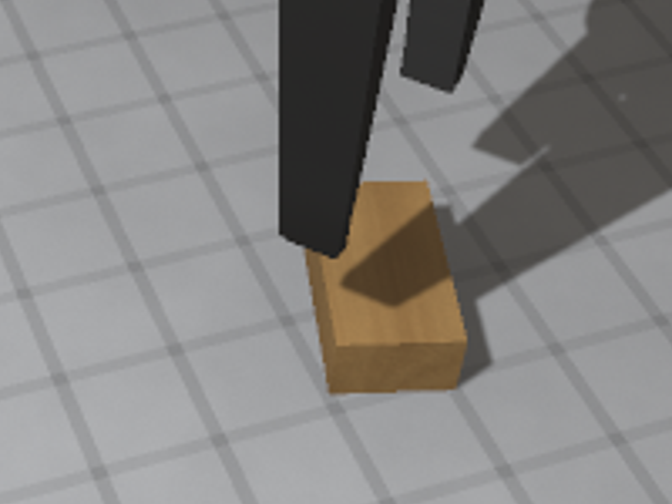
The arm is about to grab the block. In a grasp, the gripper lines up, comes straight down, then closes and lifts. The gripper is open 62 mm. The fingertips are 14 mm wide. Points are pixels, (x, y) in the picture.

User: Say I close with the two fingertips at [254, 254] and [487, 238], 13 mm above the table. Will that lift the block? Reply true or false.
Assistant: true
